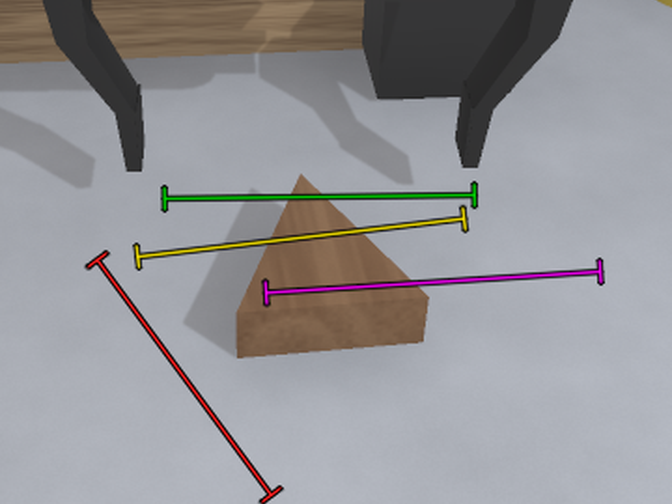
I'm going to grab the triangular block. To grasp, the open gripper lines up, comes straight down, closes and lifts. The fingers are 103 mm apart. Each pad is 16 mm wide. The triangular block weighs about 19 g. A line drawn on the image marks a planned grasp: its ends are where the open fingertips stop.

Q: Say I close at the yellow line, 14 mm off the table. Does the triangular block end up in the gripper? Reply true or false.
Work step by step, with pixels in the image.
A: Open fingertips: (137, 256) and (464, 218)
Way in: clear.
The fingers overlap it by 5 mm from their tips.
Width at the pads: 29 mm
Once gripped, the pads press on it about 25° from head-on.
Weight: about 19 g
Center of mass: (320, 279), 14 mm horizontally from the middle of where it's gripped
The pads can hold that.
Answer: true
